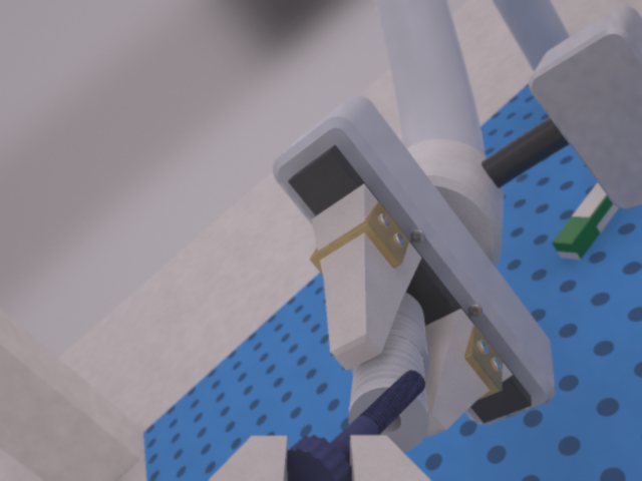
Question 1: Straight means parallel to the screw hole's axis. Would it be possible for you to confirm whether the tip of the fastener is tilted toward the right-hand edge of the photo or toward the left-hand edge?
It is tilted toward the right-hand edge.
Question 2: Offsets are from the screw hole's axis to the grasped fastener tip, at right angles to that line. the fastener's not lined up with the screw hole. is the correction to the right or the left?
to the left
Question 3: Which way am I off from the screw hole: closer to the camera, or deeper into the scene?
Closer to the camera.
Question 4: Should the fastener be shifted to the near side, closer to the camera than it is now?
No
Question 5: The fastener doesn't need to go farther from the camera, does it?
Yes, it does.
